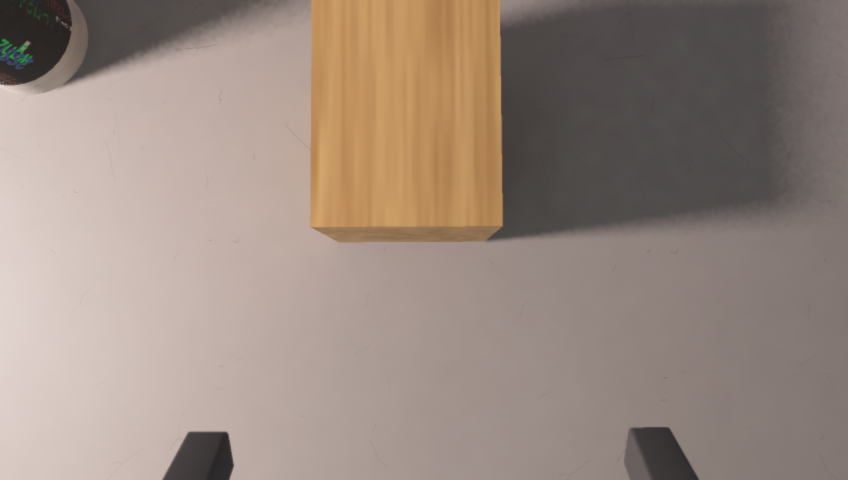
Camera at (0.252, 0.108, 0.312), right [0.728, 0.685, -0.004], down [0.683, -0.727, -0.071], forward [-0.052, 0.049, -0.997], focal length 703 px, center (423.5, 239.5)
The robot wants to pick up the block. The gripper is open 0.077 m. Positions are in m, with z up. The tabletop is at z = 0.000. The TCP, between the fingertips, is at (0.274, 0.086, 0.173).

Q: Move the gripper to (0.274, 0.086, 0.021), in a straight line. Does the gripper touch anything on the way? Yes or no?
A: No

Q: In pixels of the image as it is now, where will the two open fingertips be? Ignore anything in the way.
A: (333, 366) and (521, 364)

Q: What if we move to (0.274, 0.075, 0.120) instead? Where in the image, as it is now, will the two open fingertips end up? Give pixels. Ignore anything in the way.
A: (257, 434) and (543, 431)

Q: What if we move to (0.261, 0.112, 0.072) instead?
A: (339, 298) and (565, 295)

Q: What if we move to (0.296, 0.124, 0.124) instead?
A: (440, 360) and (731, 357)

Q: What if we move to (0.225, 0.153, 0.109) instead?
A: (333, 113) and (594, 110)
